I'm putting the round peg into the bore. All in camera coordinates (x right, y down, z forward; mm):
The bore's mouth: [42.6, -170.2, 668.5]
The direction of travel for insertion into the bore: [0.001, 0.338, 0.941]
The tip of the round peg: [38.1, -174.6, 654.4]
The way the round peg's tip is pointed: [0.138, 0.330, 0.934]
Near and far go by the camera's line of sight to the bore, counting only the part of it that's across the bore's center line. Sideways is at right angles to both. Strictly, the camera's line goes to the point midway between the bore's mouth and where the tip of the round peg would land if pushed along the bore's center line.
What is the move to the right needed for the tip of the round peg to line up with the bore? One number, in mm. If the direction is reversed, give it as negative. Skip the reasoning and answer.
+4

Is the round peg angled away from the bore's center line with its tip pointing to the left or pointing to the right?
Right

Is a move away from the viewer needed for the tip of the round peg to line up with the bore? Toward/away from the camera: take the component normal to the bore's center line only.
Yes

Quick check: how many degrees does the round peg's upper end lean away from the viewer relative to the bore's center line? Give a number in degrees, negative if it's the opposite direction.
-1.2
